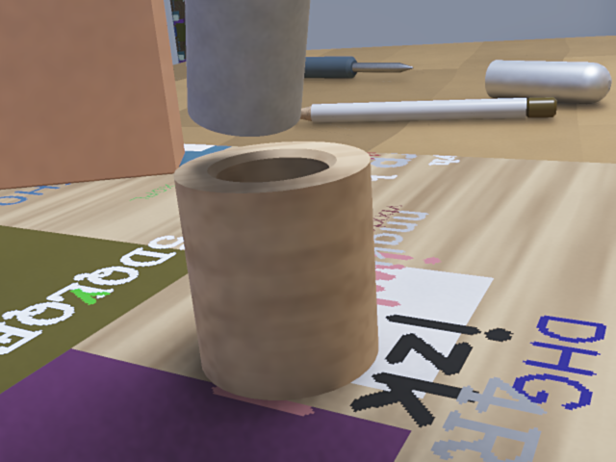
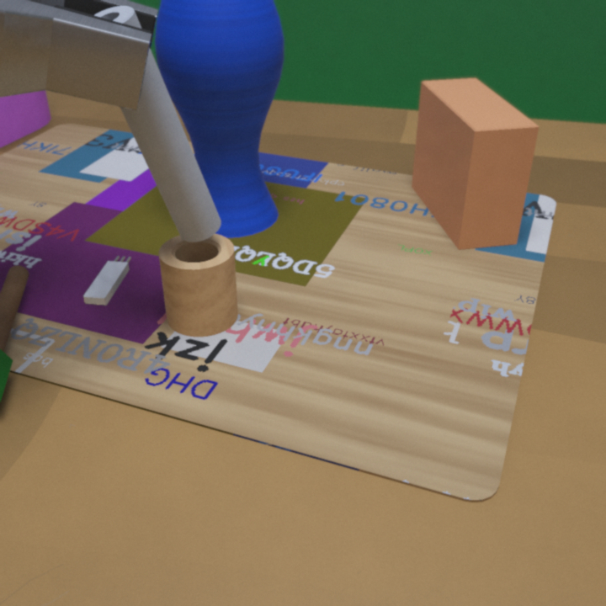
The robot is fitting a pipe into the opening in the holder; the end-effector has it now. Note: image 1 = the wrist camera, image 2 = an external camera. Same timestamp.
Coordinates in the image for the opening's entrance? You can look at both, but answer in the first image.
(272, 164)

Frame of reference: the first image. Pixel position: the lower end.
(244, 110)

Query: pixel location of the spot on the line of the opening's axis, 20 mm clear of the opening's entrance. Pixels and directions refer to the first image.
(257, 9)

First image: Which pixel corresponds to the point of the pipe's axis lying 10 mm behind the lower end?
(246, 37)

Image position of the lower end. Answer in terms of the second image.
(200, 227)

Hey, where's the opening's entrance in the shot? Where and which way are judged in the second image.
(196, 250)

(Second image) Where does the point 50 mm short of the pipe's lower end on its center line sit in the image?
(145, 103)

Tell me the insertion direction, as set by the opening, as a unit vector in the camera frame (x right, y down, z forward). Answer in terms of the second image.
[0.00, 0.83, 0.56]

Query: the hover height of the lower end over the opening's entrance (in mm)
7.2 mm

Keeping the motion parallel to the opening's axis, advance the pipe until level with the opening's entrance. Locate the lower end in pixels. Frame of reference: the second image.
(202, 245)

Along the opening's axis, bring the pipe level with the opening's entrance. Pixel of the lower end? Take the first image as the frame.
(250, 162)

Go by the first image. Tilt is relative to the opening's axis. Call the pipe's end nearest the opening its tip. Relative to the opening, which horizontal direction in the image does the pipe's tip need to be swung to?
Right

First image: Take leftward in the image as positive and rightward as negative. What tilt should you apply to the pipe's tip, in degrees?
-7°

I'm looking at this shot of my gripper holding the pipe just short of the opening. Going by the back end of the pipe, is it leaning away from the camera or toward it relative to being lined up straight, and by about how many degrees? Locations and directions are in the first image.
Toward the camera, 16°

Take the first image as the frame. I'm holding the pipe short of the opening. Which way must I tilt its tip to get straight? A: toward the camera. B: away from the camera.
A

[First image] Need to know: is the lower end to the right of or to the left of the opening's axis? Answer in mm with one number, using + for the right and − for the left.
-2.9

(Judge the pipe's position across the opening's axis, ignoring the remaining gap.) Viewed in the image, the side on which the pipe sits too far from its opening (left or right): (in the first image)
Left

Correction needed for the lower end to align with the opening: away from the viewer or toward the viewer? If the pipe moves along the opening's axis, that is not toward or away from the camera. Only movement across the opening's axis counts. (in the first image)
toward

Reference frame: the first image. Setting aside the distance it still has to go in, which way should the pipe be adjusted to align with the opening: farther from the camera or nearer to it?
Nearer

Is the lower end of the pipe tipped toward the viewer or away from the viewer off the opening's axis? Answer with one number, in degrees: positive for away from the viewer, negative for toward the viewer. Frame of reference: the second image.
+8
